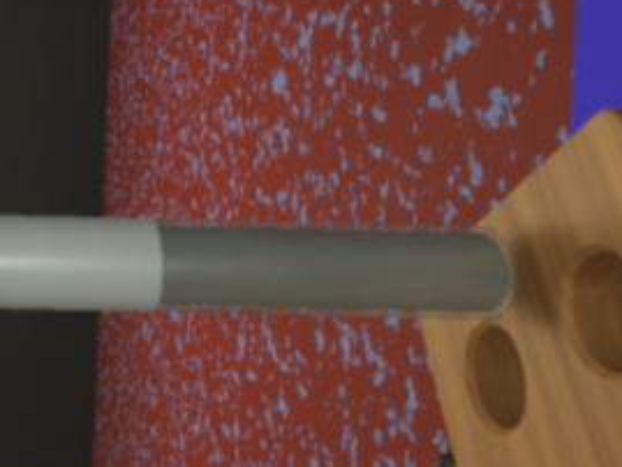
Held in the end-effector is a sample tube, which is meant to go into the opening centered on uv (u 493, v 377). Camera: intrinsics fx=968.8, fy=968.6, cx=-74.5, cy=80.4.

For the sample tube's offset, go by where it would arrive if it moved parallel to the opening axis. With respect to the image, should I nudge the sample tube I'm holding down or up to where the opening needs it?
down

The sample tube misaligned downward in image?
No

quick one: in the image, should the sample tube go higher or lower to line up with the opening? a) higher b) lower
b

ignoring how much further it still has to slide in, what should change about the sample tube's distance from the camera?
make it farther

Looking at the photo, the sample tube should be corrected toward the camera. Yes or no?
No

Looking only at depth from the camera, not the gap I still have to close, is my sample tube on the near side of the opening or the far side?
It's on the near side.
